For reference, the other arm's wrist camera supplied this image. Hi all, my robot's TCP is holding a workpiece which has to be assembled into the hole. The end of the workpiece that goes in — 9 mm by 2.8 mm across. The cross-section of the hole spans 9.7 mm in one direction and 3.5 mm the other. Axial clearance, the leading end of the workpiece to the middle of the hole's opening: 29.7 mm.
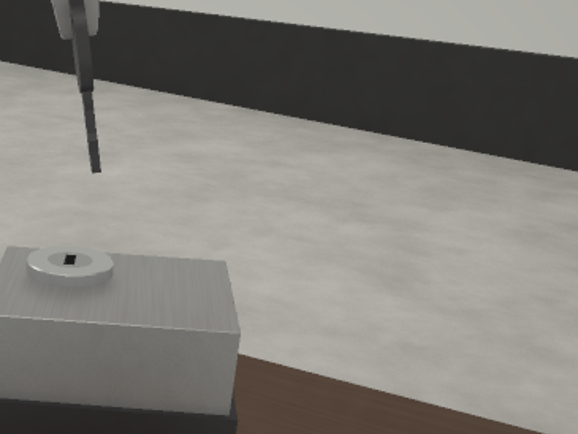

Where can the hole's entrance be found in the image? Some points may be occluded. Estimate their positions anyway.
(70, 259)
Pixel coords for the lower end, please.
(96, 172)
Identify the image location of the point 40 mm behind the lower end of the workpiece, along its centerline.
(79, 34)
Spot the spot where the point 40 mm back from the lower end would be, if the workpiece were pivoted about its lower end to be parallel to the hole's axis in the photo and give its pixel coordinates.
(104, 33)
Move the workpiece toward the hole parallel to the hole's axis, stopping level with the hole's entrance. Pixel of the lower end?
(91, 264)
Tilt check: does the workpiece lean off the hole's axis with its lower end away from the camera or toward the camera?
Toward
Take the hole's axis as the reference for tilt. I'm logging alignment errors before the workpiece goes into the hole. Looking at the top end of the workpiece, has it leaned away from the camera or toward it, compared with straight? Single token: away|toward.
away
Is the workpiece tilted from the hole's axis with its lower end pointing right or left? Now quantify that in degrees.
Right, 10 degrees
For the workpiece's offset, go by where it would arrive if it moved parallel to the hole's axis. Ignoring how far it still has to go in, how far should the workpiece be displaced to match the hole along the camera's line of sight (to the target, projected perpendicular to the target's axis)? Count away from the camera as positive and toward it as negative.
+3.3 mm
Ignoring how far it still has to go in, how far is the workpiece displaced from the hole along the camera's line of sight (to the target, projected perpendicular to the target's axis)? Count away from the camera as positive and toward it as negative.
-3.3 mm
